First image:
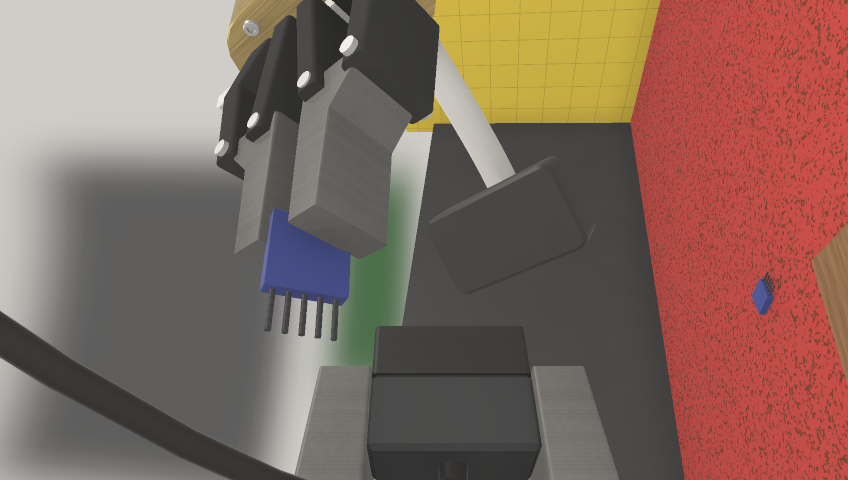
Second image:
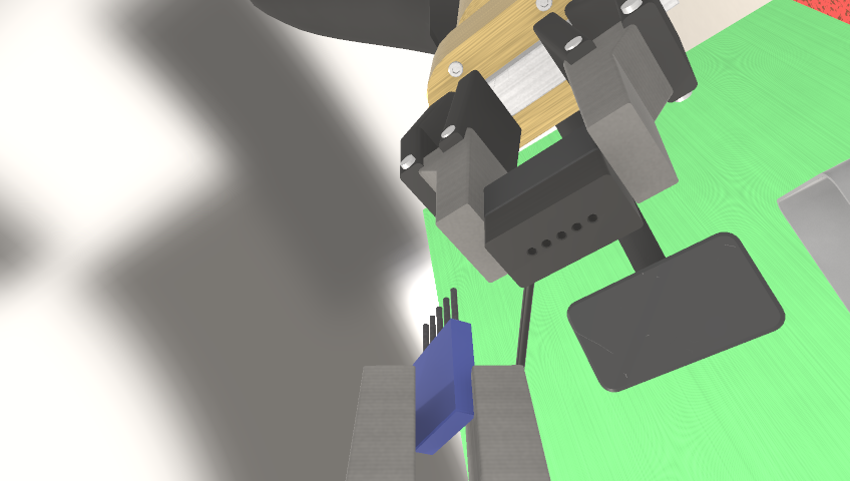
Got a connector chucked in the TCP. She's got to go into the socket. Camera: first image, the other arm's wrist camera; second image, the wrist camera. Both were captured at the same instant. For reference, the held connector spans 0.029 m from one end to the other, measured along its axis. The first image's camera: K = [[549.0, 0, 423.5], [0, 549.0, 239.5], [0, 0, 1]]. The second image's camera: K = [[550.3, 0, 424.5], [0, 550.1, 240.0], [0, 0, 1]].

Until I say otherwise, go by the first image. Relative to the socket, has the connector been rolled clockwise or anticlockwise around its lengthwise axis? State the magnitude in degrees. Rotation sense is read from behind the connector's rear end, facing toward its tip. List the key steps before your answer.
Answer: Across its tip, its midline runs from (264, 329) to (336, 340)
Matched to the socket, that would run from (264, 336) to (338, 333)
So it's rolled about 26° anticlockwise
Answer: 26° anticlockwise

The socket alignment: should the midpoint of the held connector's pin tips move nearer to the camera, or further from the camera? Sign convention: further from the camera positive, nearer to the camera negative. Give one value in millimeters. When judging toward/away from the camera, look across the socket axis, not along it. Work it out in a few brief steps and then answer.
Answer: The first image: tip at (301, 335), socket at (448, 347)
The second image: tip at (439, 308), socket at (561, 235)
Let g be the gap along the axis, d the offset away from the first image's camera, and s the offset to the right in the first image
s ≈ -30.1 mm
In the first image it looks 3.3 mm out along the axis: 0.84 g - 0.54 d - 0.09 s = 3.3
In the second image it looks -28.7 mm across the axis (right is positive): -0.46 d + 0.89 s = -28.7
Solving: g = 3.4 mm, d = 4.2 mm
Answer: -4.2

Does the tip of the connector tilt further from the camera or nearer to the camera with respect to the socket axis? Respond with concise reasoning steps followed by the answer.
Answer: Tip at (301, 335)
20 mm back along its center line: (308, 253)
If it were straight, that would be at (314, 263)
The difference has a component of 10.9 px nearer to the camera
At about 2.91 px/mm, that's 10.9 / 2.91 = 3.7 mm
Its rear end leans asin(3.7 / 20) = 11° that way, so its tip points further from the camera
Answer: further

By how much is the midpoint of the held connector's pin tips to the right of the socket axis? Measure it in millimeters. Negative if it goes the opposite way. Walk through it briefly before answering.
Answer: Tip at (301, 335), socket at (448, 347)
Gap along the axis ≈ 3.7 mm
Pushed straight in, it lands at (298, 350)
Its miss has a component of 149.3 px to the left
Scale that way ≈ 4.96 px/mm
Offset = 149.3 / 4.96 = 30.1 mm
Answer: -30.1

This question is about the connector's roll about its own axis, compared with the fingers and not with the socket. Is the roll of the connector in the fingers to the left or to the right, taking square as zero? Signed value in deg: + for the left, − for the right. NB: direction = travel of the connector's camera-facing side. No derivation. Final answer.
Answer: +24

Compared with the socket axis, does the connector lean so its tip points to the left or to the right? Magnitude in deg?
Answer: 4° right

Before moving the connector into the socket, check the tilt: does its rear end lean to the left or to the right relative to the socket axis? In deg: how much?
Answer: 4° left
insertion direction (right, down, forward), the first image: [0.00, 0.72, -0.70]
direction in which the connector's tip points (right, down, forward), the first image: [0.04, 0.84, -0.54]
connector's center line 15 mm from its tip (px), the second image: (441, 368)
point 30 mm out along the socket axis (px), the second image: (584, 344)
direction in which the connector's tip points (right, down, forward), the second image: [-0.01, -0.72, 0.70]
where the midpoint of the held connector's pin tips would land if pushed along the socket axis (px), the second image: (440, 296)

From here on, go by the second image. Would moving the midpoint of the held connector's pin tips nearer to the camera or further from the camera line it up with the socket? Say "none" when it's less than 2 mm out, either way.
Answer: nearer

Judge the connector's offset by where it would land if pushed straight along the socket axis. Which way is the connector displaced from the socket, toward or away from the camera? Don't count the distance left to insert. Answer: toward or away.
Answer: away
